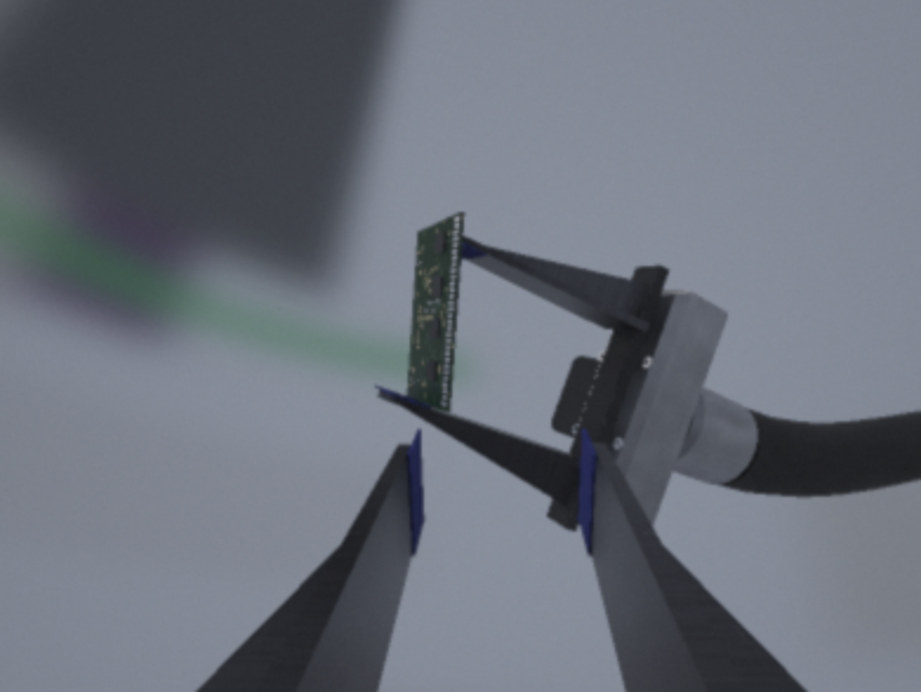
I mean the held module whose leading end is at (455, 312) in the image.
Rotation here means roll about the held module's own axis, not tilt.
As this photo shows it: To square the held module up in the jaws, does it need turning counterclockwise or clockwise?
clockwise
